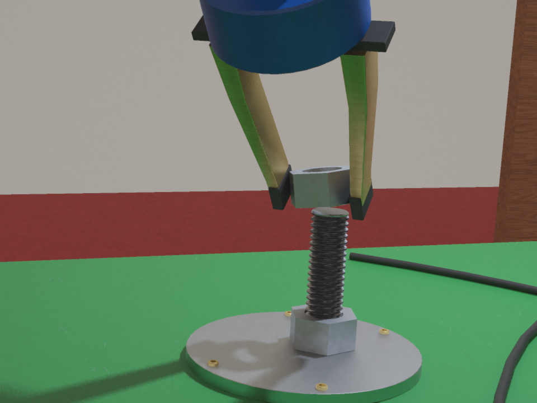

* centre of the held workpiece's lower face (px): (324,202)
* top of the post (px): (330,210)
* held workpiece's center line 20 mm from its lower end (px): (322,170)
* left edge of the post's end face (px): (312,209)
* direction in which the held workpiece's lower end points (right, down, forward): [0.09, 0.99, 0.12]
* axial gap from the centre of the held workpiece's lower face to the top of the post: 5.6 mm
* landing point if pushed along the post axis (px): (324,211)
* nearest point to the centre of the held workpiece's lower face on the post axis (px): (330,201)

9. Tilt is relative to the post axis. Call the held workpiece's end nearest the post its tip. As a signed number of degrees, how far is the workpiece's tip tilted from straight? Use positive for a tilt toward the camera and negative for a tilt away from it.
+3°

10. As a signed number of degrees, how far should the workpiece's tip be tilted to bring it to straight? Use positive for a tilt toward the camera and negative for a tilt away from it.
-3°

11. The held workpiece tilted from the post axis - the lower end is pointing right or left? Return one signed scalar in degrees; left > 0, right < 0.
-8

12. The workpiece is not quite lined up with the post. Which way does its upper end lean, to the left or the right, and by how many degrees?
To the left, 8°

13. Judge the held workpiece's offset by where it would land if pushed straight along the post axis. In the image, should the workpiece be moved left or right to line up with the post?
Right

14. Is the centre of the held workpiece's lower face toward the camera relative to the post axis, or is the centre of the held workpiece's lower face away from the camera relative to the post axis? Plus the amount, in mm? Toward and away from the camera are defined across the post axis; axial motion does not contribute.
Unclear from this view: somewhere between 16.0 mm toward and 2.0 mm toward. A closer look or another angle would help.
